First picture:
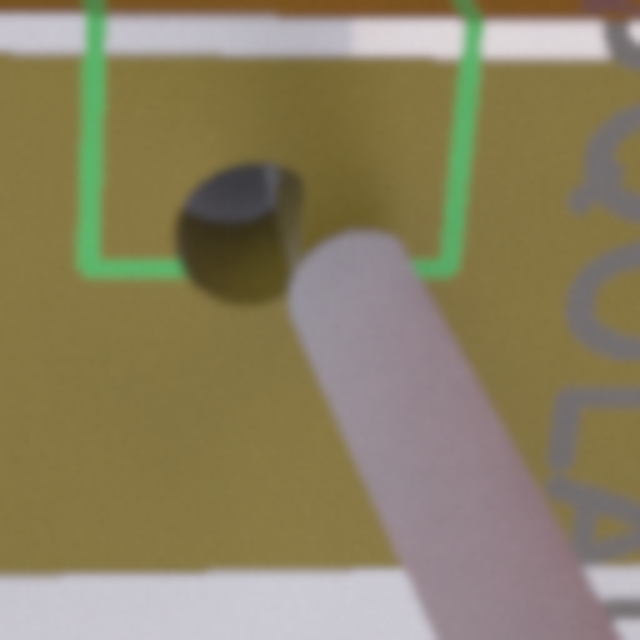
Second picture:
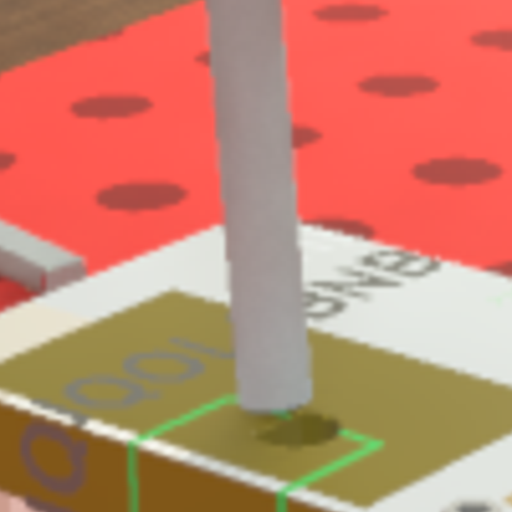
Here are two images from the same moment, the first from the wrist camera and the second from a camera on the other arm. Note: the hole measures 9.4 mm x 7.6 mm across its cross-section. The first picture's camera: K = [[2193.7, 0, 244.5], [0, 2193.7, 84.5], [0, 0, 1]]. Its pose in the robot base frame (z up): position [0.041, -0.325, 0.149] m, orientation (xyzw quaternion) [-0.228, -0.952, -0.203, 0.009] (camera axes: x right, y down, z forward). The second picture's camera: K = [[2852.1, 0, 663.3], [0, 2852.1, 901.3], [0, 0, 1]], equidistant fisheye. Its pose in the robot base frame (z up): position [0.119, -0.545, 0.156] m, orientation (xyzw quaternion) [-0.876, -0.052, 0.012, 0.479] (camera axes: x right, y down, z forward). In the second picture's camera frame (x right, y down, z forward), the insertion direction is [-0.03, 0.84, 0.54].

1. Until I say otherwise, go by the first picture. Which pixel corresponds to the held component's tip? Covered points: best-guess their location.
[354, 289]
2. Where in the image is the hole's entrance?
[253, 235]
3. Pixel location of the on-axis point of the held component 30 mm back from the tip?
[513, 603]
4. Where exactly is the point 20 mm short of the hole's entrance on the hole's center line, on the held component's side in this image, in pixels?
[297, 411]
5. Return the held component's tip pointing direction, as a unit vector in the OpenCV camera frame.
[-0.21, -0.41, 0.89]
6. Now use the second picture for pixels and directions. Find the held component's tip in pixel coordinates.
[275, 402]
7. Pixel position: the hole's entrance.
[298, 429]
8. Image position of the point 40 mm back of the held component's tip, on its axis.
[246, 46]
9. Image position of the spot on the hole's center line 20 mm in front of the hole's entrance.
[293, 255]
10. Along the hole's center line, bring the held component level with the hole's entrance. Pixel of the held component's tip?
[275, 406]
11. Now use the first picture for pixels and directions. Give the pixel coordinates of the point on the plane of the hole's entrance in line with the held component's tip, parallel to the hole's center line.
[353, 285]
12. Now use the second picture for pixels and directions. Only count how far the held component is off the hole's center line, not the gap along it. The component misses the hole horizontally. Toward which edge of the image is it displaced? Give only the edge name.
left
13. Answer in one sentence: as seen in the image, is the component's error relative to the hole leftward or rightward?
Its error is leftward.
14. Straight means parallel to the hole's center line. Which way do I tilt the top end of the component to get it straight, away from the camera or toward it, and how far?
Toward the camera, 6 degrees
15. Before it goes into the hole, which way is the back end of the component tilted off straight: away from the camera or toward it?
The back end is tilted 6° away from the camera.
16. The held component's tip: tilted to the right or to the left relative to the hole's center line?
right
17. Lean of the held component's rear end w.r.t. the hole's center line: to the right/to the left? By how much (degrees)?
left, 3 degrees
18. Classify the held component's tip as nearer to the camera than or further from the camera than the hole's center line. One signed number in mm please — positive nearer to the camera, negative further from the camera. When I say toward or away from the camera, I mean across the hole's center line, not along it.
-6.7
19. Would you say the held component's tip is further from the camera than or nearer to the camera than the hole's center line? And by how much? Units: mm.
further, 6.7 mm
